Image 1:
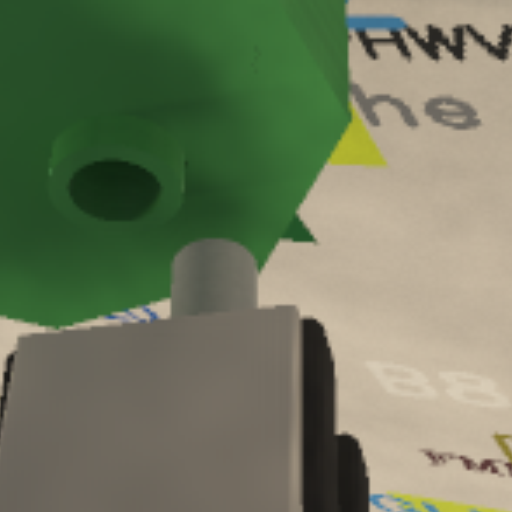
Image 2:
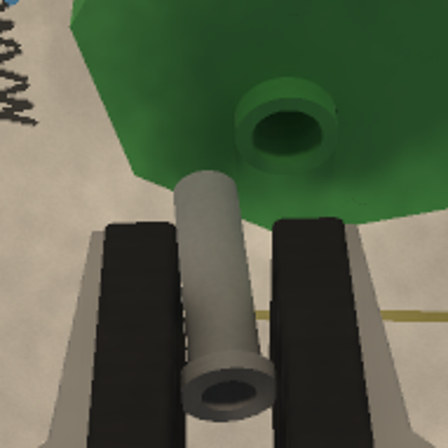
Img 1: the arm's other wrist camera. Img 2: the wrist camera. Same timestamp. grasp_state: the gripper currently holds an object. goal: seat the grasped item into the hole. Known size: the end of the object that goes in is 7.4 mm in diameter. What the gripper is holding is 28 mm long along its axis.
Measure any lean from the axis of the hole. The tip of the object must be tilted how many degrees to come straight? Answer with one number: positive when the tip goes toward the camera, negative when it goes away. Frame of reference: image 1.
+5°
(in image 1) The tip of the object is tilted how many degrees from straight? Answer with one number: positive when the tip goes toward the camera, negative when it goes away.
-5°
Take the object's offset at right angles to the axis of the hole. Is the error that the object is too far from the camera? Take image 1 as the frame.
Yes
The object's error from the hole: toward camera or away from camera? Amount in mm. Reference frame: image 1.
Away from camera, 7.1 mm.
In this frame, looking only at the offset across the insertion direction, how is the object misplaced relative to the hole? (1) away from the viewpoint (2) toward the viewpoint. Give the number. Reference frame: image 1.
1
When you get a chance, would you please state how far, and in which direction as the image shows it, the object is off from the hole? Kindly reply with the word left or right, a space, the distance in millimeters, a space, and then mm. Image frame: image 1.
right 9.0 mm
